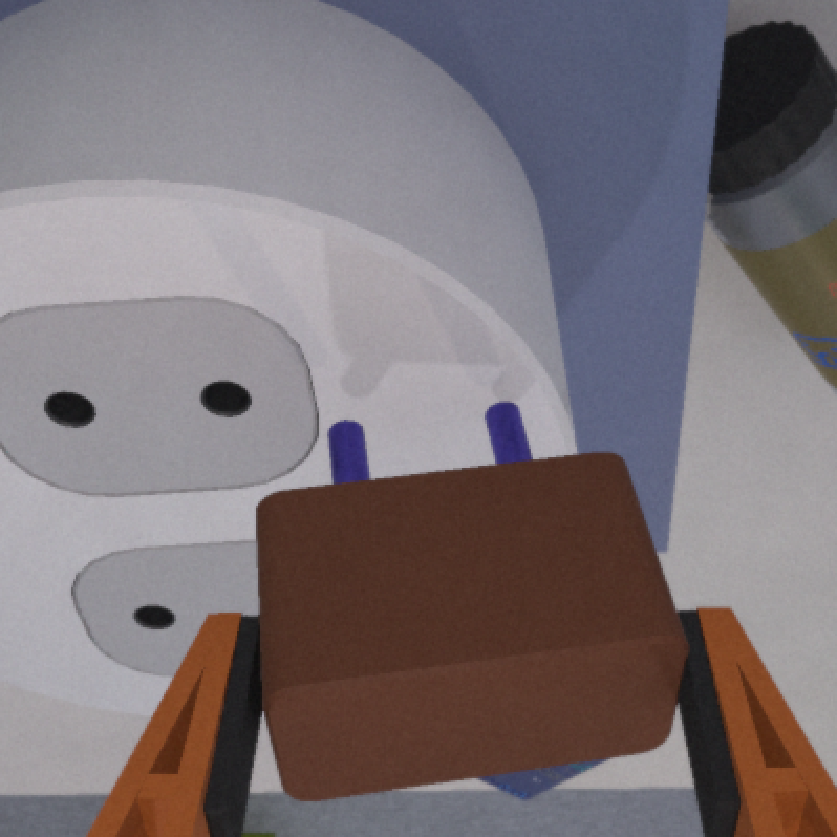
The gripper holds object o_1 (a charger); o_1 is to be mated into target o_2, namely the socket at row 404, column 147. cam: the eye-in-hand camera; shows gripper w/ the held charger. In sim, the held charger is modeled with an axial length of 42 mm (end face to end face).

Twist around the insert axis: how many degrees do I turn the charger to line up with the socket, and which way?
2°, counterclockwise
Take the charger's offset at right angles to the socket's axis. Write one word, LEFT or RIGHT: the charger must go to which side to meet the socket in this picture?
LEFT
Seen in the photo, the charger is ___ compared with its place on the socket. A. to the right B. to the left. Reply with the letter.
A
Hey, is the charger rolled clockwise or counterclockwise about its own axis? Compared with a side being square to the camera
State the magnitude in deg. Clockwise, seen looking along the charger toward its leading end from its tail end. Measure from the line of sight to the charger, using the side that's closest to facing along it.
5° clockwise
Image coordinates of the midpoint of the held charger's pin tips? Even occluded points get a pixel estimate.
[424, 420]
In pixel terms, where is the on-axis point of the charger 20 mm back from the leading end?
[448, 550]
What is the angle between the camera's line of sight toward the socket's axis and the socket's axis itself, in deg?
46
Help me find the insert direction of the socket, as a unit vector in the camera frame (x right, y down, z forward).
[-0.04, -0.70, 0.71]
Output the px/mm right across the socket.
8.5
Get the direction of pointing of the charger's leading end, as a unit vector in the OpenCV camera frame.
[-0.15, -0.69, 0.71]
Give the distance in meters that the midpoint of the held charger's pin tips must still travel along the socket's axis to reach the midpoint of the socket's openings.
0.0030 m
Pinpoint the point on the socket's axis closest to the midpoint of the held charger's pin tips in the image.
[144, 422]
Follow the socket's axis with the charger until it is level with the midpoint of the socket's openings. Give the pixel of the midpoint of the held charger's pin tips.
[423, 403]
